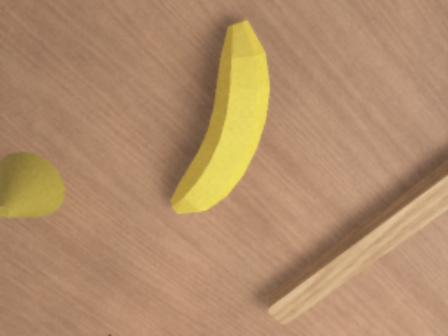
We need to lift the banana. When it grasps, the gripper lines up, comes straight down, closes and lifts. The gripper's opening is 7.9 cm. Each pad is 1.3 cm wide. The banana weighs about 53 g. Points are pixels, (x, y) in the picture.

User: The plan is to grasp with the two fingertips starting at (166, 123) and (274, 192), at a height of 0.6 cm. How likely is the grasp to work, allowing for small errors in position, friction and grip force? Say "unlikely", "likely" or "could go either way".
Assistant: likely
